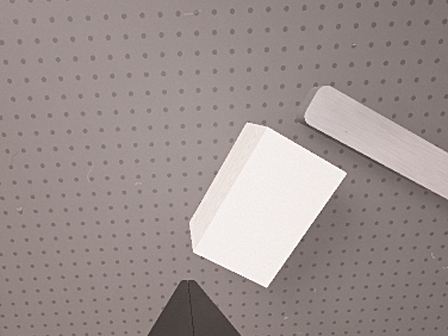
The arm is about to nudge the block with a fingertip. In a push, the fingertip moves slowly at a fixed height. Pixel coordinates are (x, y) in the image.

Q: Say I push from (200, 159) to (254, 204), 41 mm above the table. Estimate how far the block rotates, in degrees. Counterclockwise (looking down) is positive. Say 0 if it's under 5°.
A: 0
